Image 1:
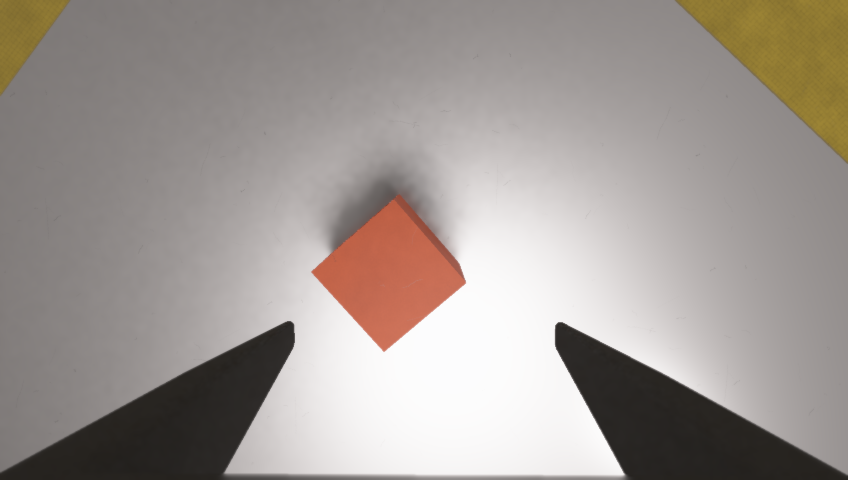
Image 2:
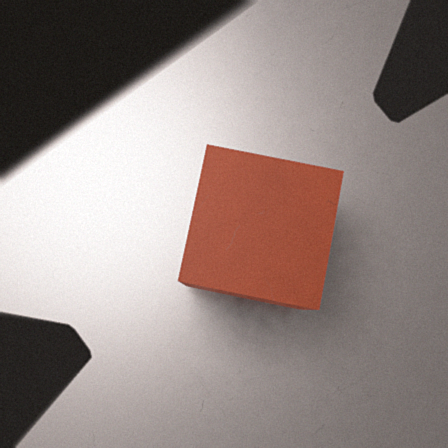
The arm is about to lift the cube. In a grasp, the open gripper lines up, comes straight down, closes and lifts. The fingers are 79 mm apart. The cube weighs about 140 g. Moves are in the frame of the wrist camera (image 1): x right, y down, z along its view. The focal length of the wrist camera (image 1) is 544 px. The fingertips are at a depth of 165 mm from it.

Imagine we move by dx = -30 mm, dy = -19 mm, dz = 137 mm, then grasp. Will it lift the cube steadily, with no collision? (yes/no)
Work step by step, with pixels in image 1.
Open fingertips: (299, 257) and (441, 258)
Their height above the table: 16 mm
Way in: a finger hits the cube at (444, 277).
Answer: no

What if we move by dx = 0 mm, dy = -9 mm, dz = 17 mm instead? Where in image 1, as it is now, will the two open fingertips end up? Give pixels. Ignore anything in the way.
(306, 297) and (542, 298)

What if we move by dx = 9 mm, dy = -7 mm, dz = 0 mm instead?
(324, 309) and (584, 310)
